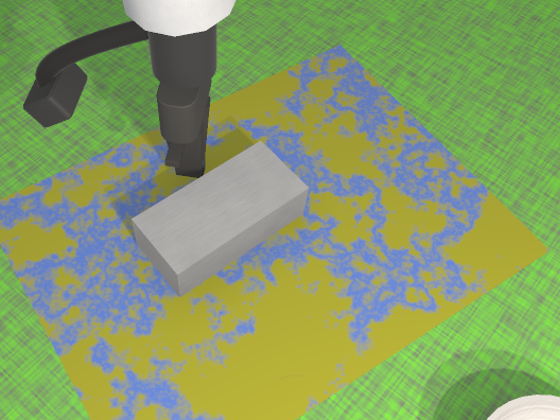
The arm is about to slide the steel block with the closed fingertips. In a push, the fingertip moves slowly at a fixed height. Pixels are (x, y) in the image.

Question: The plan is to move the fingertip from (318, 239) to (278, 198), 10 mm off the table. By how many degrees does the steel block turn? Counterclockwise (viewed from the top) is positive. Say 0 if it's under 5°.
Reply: 22
